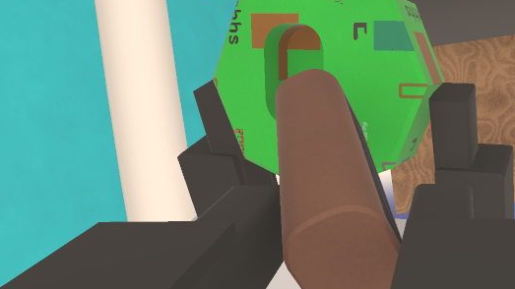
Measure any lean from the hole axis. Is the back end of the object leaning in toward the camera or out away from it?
toward

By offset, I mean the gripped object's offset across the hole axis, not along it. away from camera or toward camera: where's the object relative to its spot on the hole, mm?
toward camera, 11.0 mm

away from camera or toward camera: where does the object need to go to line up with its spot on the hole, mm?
away from camera, 11.0 mm

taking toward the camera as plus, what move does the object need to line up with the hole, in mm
-11.0 mm

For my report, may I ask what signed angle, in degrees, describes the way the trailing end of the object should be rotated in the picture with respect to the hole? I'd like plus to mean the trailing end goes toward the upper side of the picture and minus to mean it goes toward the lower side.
+22°

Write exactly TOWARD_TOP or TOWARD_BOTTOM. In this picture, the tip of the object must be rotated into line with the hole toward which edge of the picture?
TOWARD_BOTTOM

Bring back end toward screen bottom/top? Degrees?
Toward screen top, 22°

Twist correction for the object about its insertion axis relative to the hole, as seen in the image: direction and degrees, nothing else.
clockwise 21°

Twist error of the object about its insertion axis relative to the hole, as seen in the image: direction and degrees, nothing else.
counterclockwise 21°

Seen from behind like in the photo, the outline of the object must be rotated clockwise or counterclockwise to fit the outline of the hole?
clockwise

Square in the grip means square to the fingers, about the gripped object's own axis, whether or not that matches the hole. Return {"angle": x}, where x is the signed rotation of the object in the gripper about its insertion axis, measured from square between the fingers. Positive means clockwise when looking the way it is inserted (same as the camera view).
{"angle": -18}

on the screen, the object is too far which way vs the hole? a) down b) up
a

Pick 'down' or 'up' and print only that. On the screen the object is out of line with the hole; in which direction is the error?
down
